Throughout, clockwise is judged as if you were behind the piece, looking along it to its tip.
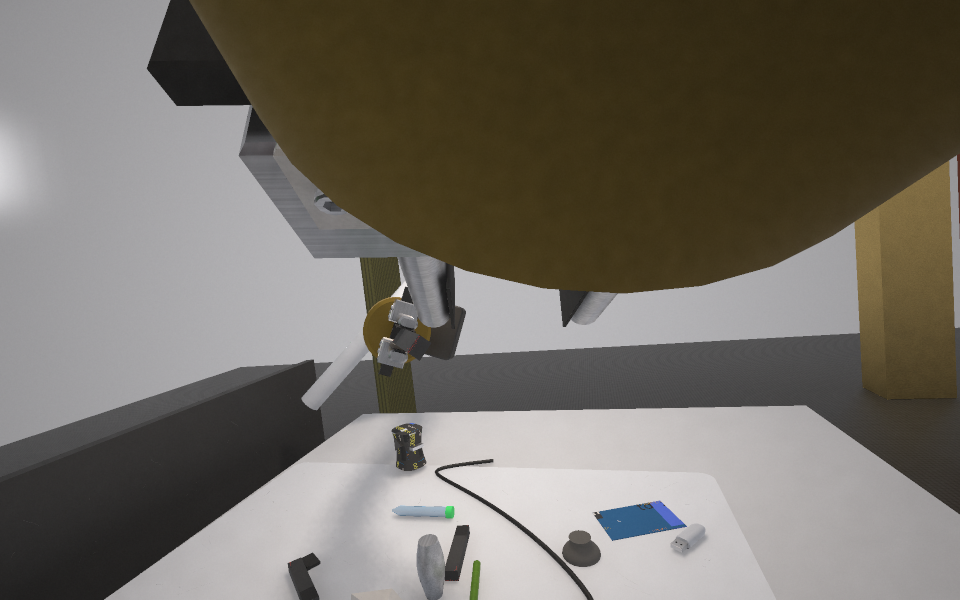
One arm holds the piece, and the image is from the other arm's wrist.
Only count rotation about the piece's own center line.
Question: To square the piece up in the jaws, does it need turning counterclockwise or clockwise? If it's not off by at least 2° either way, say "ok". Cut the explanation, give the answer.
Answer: Clockwise
